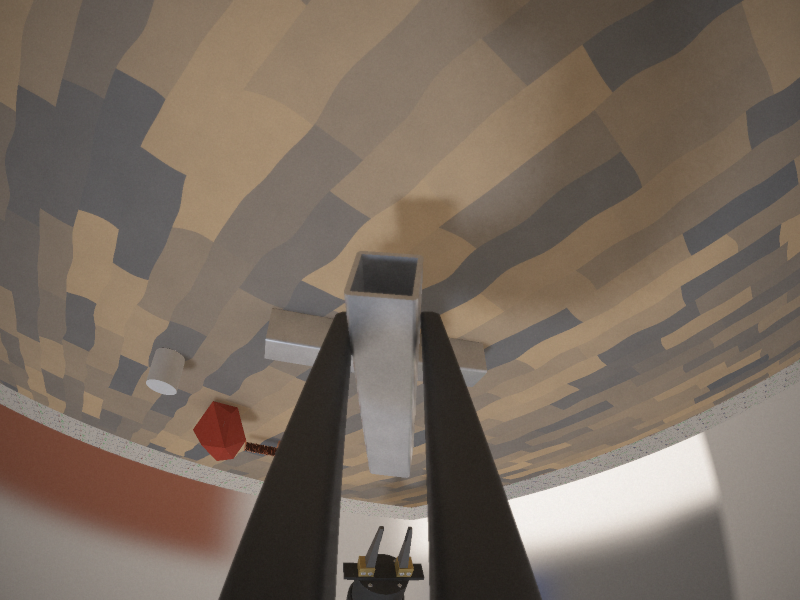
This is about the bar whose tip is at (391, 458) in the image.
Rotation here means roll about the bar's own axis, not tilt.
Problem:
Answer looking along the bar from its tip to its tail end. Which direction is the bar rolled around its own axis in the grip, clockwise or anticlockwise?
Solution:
Anticlockwise
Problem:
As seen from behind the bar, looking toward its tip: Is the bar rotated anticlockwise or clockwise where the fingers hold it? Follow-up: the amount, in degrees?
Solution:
Clockwise, 7°
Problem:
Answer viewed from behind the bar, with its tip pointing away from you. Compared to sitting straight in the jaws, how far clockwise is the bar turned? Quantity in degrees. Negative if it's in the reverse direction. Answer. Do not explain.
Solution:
+7
